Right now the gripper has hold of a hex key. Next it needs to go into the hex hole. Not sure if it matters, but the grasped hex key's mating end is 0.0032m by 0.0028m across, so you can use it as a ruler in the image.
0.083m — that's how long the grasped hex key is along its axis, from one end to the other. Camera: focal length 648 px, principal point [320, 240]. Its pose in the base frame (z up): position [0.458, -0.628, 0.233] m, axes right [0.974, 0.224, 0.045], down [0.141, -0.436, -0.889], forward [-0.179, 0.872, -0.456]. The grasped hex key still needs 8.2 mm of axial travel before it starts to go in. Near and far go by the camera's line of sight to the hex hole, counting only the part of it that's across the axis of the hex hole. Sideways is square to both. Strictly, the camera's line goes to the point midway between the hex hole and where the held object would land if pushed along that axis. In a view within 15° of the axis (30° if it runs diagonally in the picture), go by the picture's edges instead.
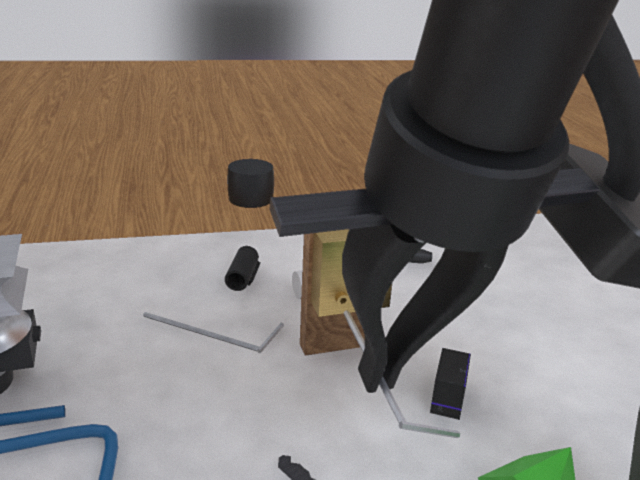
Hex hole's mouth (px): [343, 300]
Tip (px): [346, 312]
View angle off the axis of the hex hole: 38°
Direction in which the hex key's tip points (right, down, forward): [-0.26, -0.48, 0.84]
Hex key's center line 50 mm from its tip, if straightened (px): [382, 372]
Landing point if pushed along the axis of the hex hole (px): [341, 304]
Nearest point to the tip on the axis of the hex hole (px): [348, 309]
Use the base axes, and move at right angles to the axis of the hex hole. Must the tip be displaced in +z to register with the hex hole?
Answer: Yes
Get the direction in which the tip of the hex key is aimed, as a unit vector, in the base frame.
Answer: [-0.47, 0.88, 0.03]
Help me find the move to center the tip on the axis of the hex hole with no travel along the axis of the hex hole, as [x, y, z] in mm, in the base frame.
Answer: [0.9, 0.5, 2.0]
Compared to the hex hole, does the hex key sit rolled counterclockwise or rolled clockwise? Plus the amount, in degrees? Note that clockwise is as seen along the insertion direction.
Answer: Unclear from this view: probably between 28° clockwise and 20° counterclockwise. I'd look again from closer, or from another side.
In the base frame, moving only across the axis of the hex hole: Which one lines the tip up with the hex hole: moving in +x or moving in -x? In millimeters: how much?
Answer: +x, 0.9 mm
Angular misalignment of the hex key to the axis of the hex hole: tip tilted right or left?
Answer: Right
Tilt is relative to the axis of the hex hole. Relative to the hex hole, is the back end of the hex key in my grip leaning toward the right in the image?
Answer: No
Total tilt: 3°
